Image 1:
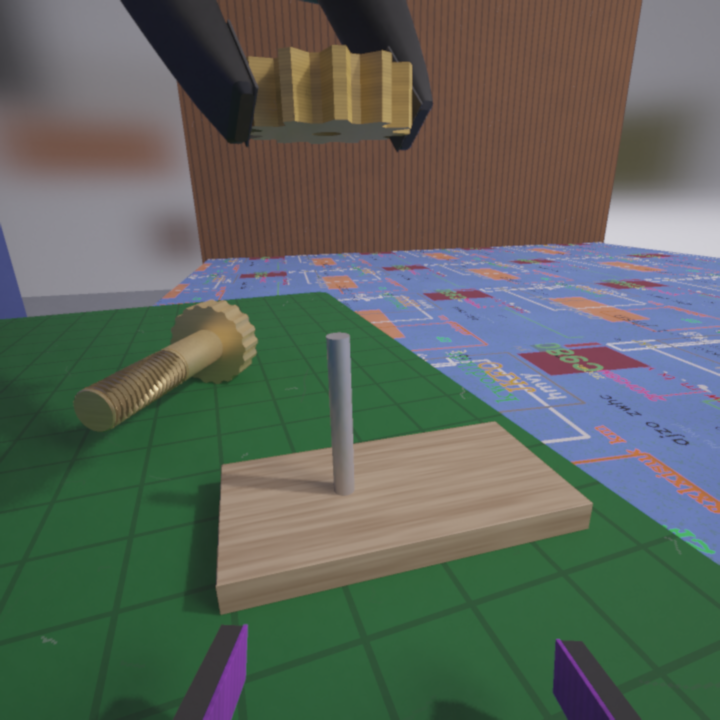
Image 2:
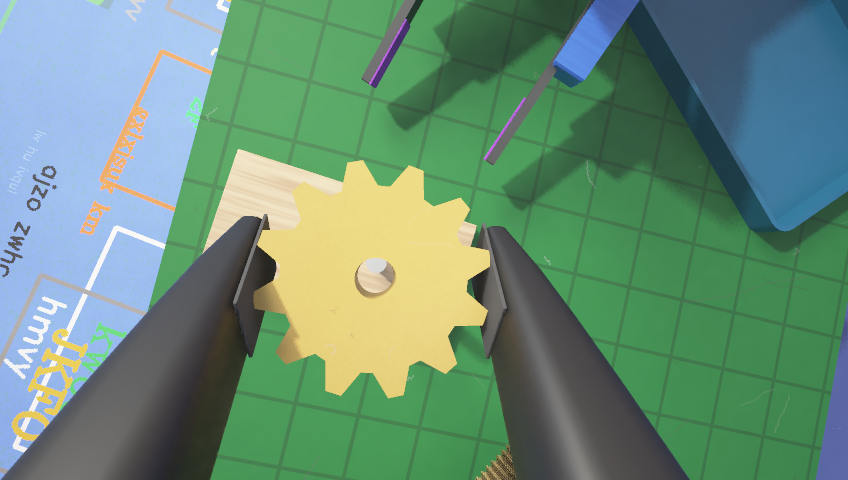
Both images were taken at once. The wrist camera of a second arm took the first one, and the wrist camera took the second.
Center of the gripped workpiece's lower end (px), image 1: [327, 134]
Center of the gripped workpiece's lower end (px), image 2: [375, 275]
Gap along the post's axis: 54 mm
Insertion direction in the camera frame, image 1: [0.02, 0.94, 0.34]
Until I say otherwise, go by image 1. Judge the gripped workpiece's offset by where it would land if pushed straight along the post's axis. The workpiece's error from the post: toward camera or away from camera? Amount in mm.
Away from camera, 1 mm.
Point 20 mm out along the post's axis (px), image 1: [334, 267]
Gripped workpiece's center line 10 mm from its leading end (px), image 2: [375, 277]
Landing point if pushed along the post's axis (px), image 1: [335, 334]
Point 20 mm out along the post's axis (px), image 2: [376, 264]
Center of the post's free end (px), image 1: [337, 336]
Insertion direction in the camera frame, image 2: [-0.11, 0.03, 0.99]
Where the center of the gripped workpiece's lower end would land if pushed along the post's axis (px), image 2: [375, 266]
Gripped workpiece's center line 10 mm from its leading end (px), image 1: [325, 89]
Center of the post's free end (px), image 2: [376, 262]
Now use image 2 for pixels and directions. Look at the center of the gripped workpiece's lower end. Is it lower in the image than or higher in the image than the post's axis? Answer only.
Lower
